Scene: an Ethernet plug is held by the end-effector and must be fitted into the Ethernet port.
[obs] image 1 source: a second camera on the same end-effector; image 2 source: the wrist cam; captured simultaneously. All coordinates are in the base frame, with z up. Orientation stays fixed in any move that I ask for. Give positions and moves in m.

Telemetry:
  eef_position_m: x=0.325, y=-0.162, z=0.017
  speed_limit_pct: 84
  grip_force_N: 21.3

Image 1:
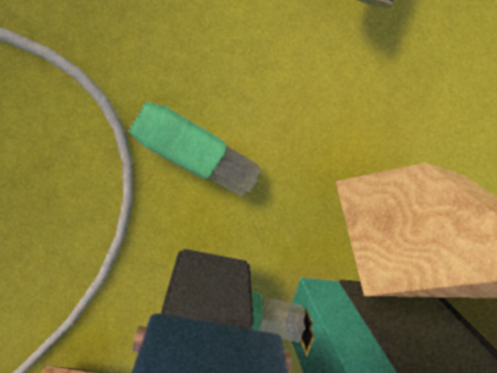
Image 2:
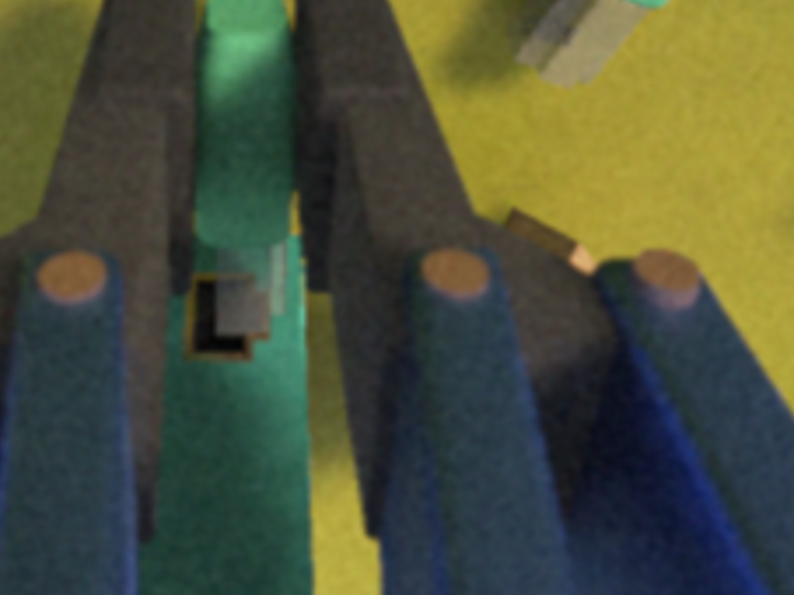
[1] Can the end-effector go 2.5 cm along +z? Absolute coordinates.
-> x=0.325, y=-0.162, z=0.042
